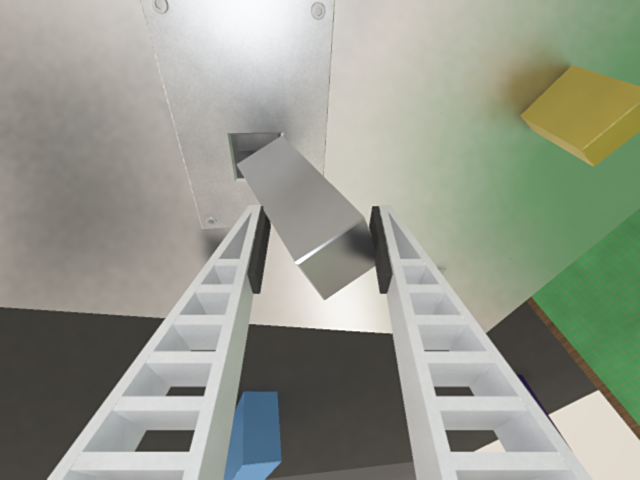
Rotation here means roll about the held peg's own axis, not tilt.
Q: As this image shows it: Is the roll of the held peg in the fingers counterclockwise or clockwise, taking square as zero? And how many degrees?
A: counterclockwise, 23°

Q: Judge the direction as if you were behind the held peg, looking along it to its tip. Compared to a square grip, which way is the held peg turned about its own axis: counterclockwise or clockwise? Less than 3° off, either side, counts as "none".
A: counterclockwise

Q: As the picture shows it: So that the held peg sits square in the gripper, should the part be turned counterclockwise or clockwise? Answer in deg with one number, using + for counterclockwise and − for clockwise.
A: -23

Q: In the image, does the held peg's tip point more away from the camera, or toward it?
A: away
